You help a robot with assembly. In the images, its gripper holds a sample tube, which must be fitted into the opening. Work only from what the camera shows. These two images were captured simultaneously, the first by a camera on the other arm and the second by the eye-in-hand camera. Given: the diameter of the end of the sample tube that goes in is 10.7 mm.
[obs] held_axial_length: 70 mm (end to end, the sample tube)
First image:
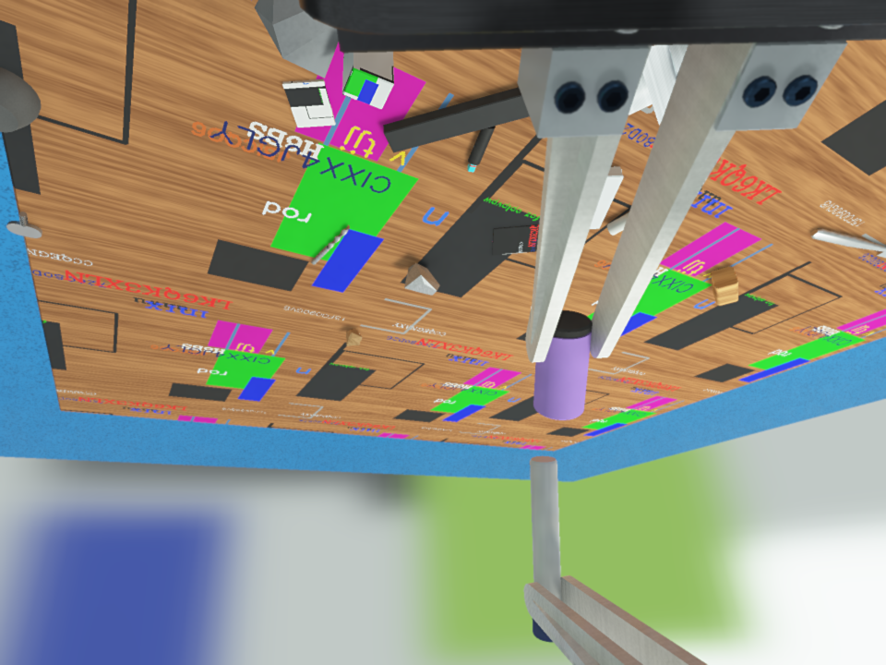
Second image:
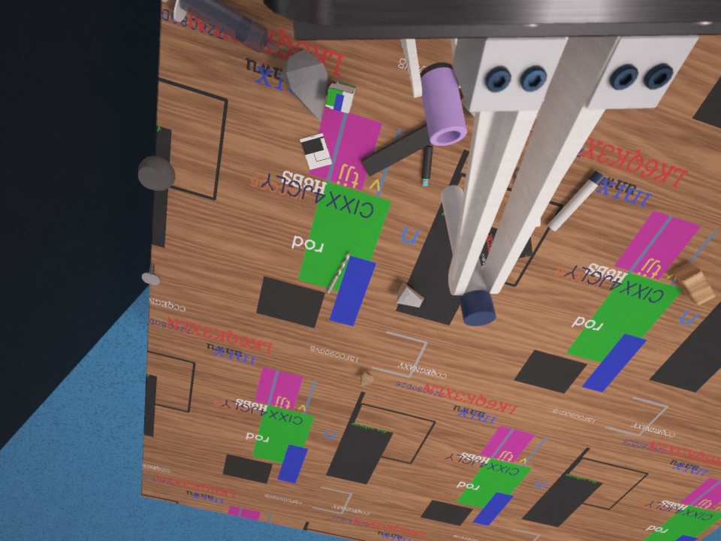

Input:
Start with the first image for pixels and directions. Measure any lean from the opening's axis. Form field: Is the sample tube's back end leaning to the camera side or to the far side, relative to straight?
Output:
The back end leans 23° to the camera side.

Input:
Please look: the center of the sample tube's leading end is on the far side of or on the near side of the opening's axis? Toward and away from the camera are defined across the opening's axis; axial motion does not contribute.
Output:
far side

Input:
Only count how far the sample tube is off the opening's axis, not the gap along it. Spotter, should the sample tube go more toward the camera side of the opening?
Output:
Yes

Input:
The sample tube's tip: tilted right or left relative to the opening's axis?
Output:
left

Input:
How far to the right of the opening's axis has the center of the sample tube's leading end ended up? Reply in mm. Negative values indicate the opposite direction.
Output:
-4.3

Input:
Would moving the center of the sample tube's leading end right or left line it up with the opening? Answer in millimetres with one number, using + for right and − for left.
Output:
4.3
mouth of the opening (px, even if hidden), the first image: (558, 406)
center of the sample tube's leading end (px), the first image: (543, 459)
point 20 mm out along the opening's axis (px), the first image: (555, 450)
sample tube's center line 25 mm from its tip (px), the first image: (545, 521)
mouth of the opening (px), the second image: (448, 137)
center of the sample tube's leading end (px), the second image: (451, 192)
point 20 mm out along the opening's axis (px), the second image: (455, 175)
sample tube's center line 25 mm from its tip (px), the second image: (460, 231)
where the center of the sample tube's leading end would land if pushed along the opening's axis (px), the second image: (441, 142)
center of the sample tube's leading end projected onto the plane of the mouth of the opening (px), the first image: (547, 401)
